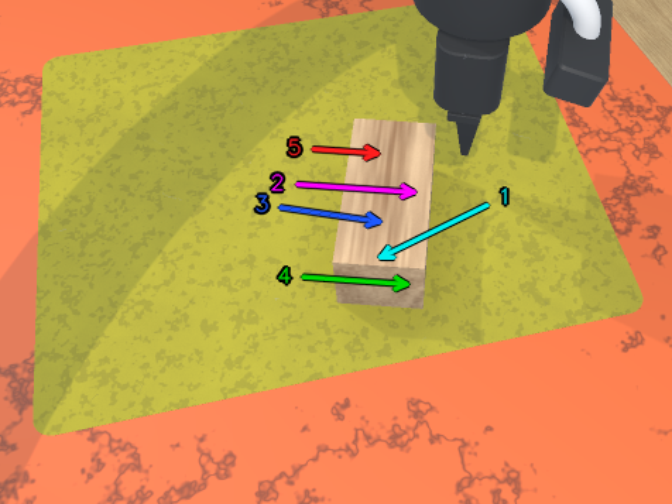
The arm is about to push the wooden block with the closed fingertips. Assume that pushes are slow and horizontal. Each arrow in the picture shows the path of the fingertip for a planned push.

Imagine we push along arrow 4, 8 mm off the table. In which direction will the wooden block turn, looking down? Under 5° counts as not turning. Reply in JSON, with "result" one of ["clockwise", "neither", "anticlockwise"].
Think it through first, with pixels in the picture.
The push goes from [303, 277] to [406, 284].
In the picture, it goes mostly right.
The center of mass is at [387, 211]. Projected to the push's height, it's at [388, 225].
The push's line passes below the center of mass.
Pushing right, below the center of mass, turns it counterclockwise.
Answer: {"result": "anticlockwise"}
